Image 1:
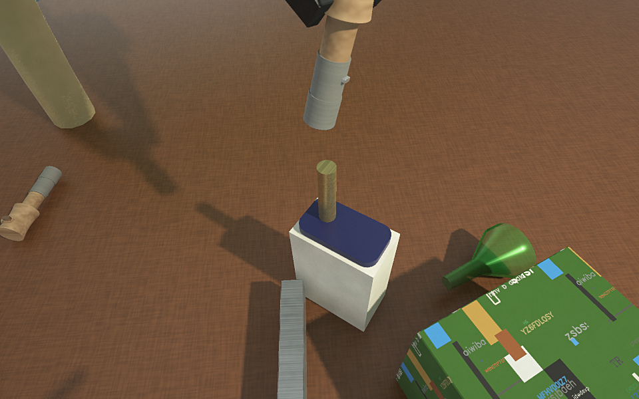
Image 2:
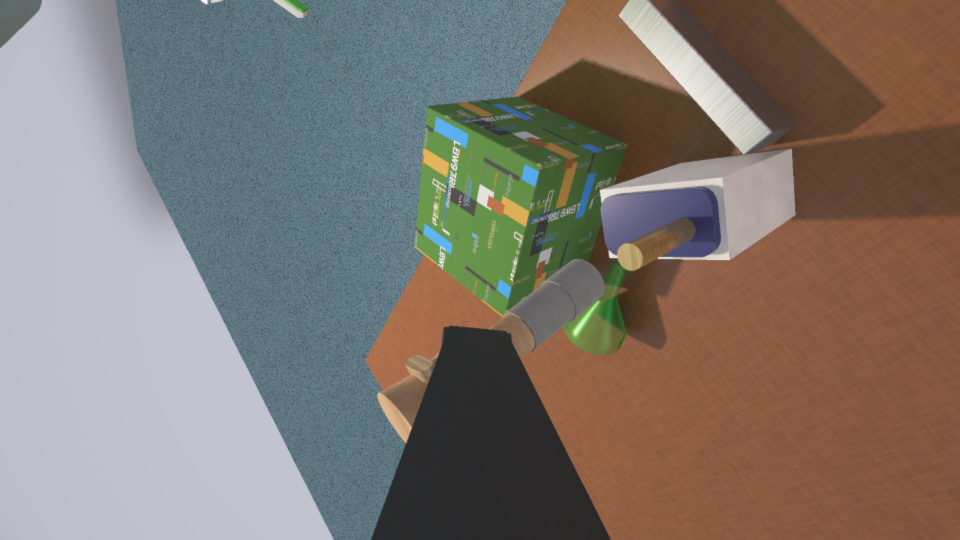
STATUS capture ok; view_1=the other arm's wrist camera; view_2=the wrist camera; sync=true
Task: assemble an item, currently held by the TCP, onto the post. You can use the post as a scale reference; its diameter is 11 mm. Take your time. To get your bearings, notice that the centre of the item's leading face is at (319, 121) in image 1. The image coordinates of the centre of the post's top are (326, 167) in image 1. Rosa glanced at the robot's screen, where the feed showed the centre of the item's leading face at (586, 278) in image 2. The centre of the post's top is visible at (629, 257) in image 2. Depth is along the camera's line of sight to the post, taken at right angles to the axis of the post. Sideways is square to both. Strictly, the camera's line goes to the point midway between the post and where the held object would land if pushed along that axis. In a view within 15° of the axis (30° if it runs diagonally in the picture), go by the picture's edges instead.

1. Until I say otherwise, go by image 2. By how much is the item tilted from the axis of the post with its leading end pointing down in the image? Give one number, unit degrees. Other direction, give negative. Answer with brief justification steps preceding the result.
Leading end at (586, 278)
50 mm back along its center line: (478, 364)
If it were straight, that would be at (479, 333)
The difference has a component of 28.1 px down in the image
At about 3.55 px/mm, that's 28.1 / 3.55 = 7.9 mm
Its rear end leans asin(7.9 / 50) = 9° that way, so its leading end points up in the image
Answer: -9
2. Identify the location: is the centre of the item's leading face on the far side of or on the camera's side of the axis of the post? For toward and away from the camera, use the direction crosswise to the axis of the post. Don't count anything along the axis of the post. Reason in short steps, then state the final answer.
Image 2: leading end at (586, 278), post at (629, 257)
Image 1: leading end at (319, 121), post at (326, 167)
Let g be the gap along the axis, d the offset away from image 2's camera, and s the offset downward in image 2
s ≈ -0.3 mm
In image 2 it looks 15.8 mm out along the axis: 0.58 g + 0.82 d = 15.8
In image 1 it looks 22.1 mm out along the axis: 0.69 g - 0.1 d + 0.71 s = 22.1
Solving: g = 31.9 mm, d = -3.3 mm
Answer: Camera's side
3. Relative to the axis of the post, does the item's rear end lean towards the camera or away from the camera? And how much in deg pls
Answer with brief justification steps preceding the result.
Leading end at (586, 278)
50 mm back along its center line: (478, 364)
If it were straight, that would be at (479, 333)
The difference has a component of 20.5 px away from the camera
At about 2.0 px/mm, that's 20.5 / 2.0 = 10.2 mm
Its rear end leans asin(10.2 / 50) = 12° that way, so its leading end points towards the camera
Answer: 12 degrees away
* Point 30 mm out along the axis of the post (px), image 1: (325, 124)
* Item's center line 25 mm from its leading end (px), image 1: (330, 72)
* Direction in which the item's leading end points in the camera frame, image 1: [-0.20, 0.71, 0.67]
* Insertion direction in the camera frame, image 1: [0.03, 0.63, 0.78]
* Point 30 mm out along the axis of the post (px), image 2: (583, 280)
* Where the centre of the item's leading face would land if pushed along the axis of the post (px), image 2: (635, 253)
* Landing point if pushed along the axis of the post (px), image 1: (320, 167)
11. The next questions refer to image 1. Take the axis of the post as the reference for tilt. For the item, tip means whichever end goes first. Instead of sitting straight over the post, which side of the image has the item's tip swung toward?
Left
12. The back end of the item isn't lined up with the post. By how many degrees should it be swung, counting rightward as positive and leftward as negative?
-13°
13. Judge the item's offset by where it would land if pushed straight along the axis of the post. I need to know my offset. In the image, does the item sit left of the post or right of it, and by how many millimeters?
Left of it, 3.3 mm
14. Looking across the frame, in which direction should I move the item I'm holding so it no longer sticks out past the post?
To the right.
